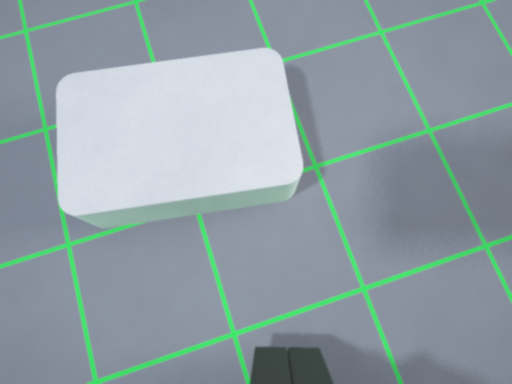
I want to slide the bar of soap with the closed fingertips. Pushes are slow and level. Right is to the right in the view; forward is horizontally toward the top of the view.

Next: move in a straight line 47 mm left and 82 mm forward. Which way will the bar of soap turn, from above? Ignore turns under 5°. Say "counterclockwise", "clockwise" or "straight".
clockwise

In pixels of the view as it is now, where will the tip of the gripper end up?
(154, 136)
